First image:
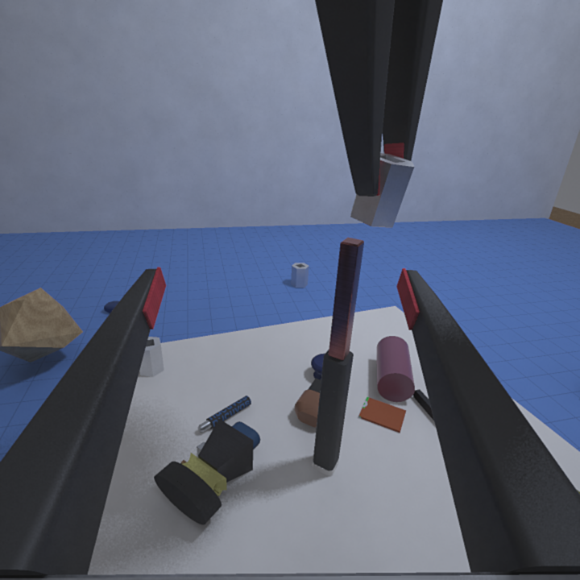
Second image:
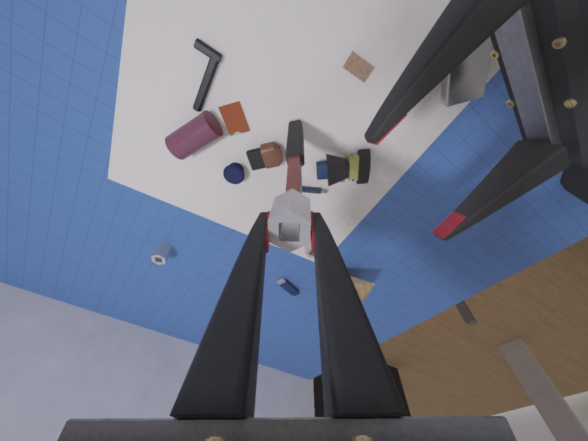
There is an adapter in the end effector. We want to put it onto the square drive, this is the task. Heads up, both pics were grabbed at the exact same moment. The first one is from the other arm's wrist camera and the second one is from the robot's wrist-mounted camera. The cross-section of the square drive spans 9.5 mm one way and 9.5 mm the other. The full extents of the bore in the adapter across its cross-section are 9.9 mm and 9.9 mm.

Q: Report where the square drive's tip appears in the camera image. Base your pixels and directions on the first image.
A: [352, 240]
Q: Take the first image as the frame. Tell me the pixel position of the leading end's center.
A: [371, 218]
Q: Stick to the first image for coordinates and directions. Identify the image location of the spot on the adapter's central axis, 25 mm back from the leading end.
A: [388, 164]
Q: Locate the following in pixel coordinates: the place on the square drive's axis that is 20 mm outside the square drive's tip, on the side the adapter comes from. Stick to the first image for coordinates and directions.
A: [357, 200]
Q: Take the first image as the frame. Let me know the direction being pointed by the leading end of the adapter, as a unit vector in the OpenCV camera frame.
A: [-0.19, 0.85, 0.50]
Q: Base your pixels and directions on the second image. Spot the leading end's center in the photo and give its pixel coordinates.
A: [292, 207]
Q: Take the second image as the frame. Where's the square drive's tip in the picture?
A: [293, 206]
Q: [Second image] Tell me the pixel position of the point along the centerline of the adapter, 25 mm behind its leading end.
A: [289, 229]
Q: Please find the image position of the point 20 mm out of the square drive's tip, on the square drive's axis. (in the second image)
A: [293, 226]
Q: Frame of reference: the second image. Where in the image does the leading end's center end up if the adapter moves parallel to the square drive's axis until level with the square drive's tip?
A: [292, 195]
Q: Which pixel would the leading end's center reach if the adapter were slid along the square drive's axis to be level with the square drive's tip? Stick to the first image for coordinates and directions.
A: [367, 244]
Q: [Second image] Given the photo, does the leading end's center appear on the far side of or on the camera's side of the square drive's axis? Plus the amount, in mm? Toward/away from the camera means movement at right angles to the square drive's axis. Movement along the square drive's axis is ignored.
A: Camera's side, 8 mm
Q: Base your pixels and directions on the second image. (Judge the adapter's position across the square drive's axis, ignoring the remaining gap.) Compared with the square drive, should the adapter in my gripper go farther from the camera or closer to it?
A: It should go farther from the camera.
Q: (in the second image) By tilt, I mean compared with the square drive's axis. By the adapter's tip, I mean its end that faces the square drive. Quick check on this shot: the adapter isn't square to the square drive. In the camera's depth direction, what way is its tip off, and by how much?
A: Away from the camera, 10°
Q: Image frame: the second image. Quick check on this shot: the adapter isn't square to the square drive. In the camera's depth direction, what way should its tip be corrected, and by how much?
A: Toward the camera, 10°
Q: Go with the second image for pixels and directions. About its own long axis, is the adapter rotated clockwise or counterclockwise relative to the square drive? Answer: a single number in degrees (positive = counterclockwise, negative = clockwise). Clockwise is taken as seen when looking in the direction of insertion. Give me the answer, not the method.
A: -13
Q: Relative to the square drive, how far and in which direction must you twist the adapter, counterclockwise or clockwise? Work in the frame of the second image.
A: Twist it 13° counterclockwise.
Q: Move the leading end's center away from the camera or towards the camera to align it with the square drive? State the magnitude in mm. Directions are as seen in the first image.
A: Away, 3 mm
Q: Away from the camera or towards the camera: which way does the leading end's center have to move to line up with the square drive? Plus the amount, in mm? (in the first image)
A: Away, 3 mm
